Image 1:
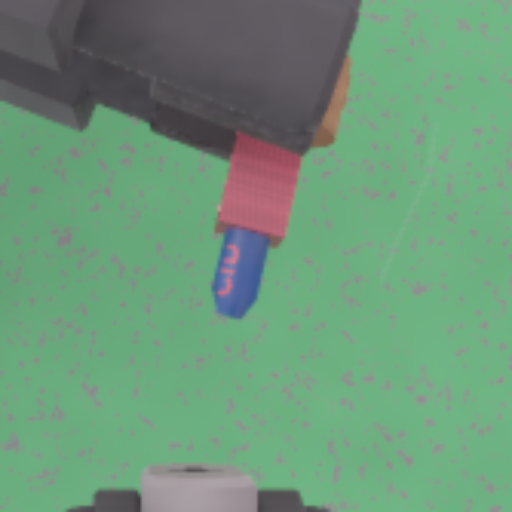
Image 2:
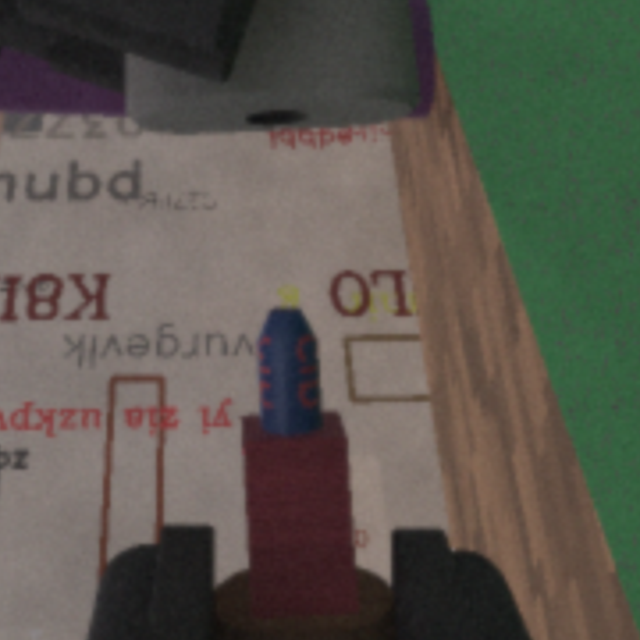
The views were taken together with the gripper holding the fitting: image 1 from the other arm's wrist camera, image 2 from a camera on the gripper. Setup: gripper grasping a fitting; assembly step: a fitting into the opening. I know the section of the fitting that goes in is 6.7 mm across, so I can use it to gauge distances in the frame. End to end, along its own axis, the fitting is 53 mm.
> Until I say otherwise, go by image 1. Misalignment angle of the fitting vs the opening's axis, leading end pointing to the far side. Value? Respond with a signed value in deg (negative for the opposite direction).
-1

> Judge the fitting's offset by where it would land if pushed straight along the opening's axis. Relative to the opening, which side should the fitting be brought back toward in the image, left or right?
Left

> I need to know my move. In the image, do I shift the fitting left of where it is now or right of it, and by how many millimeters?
Left of it, 5.2 mm

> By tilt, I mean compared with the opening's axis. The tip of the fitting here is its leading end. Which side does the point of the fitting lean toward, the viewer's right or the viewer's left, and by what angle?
The viewer's left, 15°

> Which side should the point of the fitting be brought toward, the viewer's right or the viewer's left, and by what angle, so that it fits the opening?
The viewer's right, 15°

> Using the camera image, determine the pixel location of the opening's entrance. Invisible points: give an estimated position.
[195, 469]

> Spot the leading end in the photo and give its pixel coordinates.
[229, 316]

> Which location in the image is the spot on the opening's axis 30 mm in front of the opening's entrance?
[191, 244]

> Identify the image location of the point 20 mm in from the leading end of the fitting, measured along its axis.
[260, 181]

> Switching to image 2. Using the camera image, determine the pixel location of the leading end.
[285, 310]

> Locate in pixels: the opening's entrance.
[276, 118]

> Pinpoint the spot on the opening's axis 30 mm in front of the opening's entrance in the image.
[295, 411]

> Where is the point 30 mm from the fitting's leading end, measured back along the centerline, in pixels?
[302, 608]

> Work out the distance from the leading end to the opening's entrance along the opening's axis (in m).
0.0199 m

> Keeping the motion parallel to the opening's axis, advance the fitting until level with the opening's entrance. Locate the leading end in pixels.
[273, 128]

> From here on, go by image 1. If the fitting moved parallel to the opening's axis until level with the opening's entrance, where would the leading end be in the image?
[233, 469]
